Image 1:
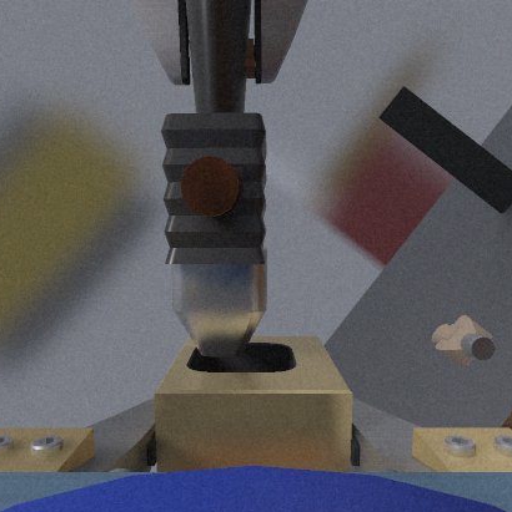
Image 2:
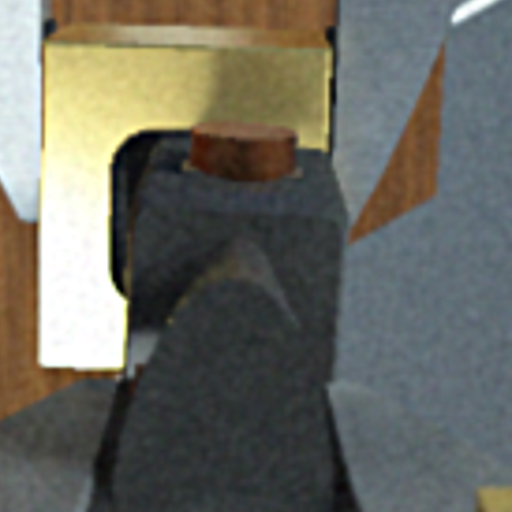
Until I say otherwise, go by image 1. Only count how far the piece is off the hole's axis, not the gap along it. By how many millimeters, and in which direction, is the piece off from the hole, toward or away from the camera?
1 mm away from the camera
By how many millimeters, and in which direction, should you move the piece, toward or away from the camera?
1 mm toward the camera
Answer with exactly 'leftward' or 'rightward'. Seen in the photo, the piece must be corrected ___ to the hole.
rightward
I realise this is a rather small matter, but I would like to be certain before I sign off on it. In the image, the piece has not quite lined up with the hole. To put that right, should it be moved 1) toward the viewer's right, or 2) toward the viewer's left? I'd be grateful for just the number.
1
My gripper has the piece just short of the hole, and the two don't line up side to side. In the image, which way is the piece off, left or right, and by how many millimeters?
Left, 5 mm
